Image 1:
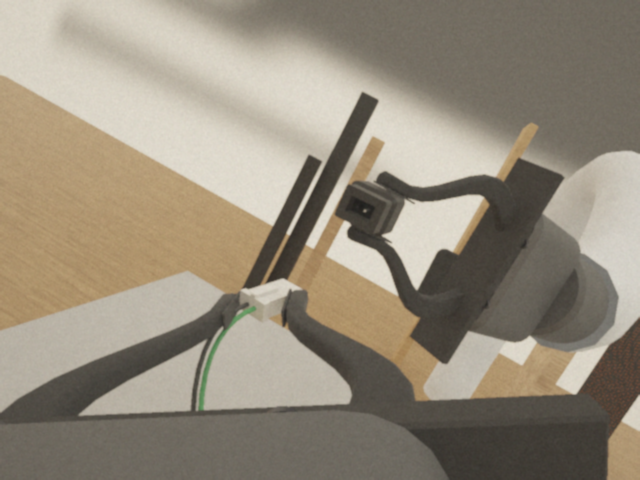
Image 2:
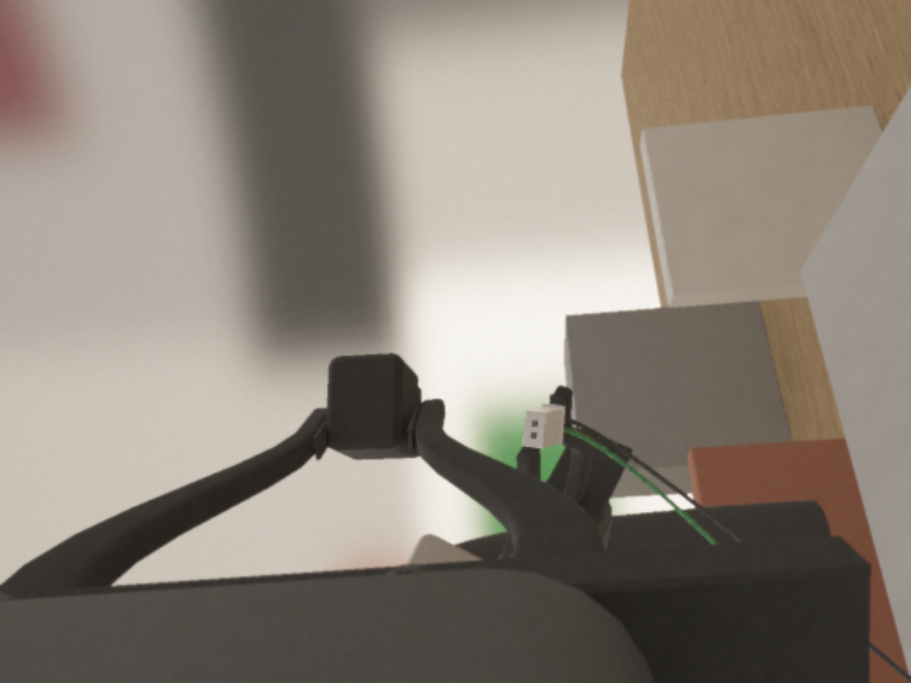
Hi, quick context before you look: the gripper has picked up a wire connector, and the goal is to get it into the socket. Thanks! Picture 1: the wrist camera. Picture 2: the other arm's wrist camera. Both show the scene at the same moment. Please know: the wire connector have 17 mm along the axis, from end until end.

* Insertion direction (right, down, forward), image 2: [-0.18, -0.29, -0.94]
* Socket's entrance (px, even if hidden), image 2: (394, 423)
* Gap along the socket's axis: 25.7 mm
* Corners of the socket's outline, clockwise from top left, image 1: (351, 195), (375, 207), (368, 223), (344, 211)
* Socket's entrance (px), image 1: (359, 209)
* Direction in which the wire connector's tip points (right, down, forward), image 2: [-0.40, -0.01, -0.92]
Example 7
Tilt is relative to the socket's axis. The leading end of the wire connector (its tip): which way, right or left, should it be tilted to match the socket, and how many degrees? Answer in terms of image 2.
Right, 13°
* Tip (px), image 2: (534, 429)
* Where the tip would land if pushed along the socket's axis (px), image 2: (524, 408)
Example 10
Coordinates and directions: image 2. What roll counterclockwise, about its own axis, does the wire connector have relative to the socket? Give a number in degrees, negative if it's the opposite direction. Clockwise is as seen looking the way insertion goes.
+10
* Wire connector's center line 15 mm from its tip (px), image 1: (257, 304)
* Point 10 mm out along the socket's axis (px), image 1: (351, 210)
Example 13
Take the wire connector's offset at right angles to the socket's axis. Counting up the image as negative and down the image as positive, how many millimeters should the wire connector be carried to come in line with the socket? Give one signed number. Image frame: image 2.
+2.2 mm
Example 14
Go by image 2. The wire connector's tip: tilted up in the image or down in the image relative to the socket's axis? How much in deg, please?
Down, 15°
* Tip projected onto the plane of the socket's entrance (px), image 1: (322, 278)
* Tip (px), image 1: (292, 291)
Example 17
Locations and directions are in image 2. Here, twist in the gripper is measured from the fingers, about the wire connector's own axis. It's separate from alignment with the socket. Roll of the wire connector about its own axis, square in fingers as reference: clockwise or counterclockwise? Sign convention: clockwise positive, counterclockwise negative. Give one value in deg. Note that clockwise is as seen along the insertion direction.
+16
